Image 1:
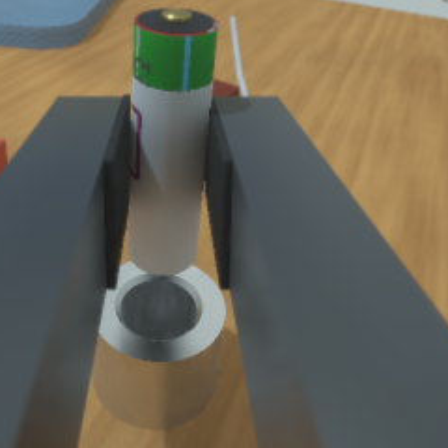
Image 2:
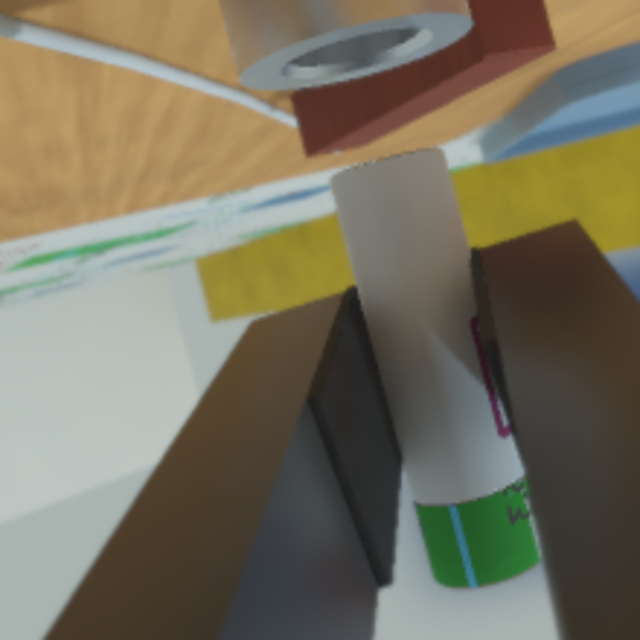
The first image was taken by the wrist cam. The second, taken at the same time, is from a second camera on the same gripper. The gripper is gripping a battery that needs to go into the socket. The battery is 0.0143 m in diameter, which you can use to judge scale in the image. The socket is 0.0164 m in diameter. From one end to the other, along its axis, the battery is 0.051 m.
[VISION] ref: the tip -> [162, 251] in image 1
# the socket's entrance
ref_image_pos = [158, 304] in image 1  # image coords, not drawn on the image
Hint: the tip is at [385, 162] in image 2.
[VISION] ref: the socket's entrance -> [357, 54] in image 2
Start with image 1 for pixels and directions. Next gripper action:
Move the battery 1.2 mm toward the viewer. Then guide it straight in.
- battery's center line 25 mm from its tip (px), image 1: [168, 146]
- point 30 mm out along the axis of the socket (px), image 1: [165, 186]
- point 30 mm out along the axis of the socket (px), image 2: [421, 298]
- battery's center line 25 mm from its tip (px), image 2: [438, 363]
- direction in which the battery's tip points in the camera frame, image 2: [-0.25, -0.97, -0.01]
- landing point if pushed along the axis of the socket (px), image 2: [357, 56]
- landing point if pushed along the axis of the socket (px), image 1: [159, 299]
